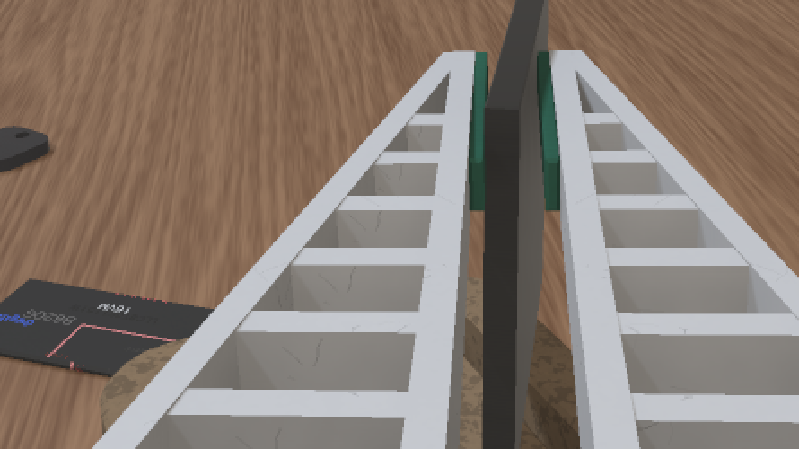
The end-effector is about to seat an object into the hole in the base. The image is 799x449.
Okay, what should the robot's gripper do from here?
Tilt the object's tail end 2 degrees away from the viewer, pivoting on its lower end. Roll it 35 degrees anticlockwise, as seen from its tail end. Then guide it straight in.

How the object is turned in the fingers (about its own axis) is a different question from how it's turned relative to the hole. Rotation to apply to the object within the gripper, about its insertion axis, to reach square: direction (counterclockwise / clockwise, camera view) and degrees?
counterclockwise, 6°

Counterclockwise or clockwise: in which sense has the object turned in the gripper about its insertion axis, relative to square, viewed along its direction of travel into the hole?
Clockwise
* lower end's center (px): x=516, y=370
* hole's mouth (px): x=516, y=386
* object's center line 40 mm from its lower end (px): x=520, y=81
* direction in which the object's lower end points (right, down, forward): [0.01, 0.95, 0.30]
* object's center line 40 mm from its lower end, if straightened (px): x=513, y=76
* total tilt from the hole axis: 2 degrees
